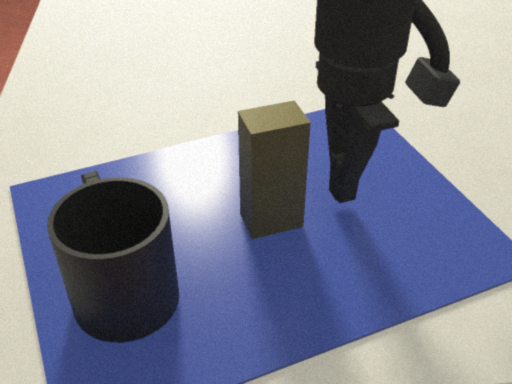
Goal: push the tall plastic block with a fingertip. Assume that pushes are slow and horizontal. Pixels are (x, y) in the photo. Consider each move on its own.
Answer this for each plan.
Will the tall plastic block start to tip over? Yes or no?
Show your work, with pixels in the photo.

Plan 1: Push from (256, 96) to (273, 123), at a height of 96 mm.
Center of mass: (272, 172)
The push is 96 mm up, and the edge of the base is 15 mm past the center of mass.
Tipping takes table friction over about 0.2, and most tables have more.
Answer: Yes

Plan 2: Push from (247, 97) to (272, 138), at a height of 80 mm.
Center of mass: (272, 172)
The push is 80 mm up, and the edge of the base is 15 mm past the center of mass.
Tipping takes table friction over about 0.2, and most tables have more.
Answer: Yes
